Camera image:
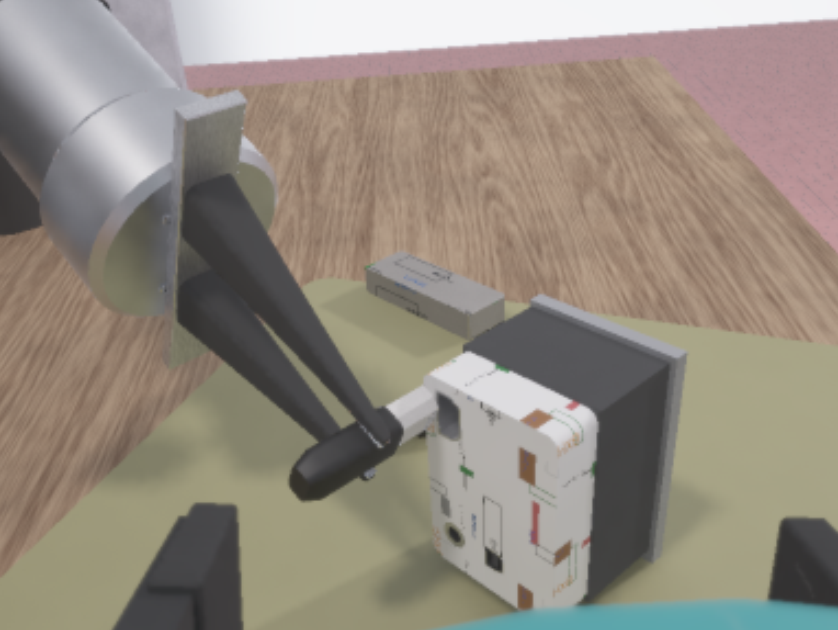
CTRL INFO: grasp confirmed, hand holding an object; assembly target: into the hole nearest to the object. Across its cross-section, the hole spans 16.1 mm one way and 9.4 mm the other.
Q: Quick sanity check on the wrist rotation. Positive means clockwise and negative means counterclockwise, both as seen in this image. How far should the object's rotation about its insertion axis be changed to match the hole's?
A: -27°
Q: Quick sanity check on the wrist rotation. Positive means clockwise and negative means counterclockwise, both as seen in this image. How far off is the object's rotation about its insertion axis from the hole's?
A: 27°
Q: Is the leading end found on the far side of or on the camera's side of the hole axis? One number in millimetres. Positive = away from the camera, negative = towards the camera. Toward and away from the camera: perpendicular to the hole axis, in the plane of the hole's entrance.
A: +8
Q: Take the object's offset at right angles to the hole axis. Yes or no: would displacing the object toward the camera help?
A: Yes
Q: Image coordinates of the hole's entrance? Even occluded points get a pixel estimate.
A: (448, 418)
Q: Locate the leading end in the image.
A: (426, 407)
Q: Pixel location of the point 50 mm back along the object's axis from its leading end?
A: (307, 479)
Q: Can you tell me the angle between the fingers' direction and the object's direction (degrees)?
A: 90 degrees
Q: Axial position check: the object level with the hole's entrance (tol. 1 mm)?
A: yes
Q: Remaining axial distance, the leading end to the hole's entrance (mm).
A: 0 mm
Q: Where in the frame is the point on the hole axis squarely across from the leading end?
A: (448, 418)
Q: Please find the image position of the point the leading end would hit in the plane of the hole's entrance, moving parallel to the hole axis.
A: (426, 407)
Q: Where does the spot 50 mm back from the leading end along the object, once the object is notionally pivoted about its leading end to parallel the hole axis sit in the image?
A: (307, 479)
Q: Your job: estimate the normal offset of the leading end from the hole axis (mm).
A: 10 mm
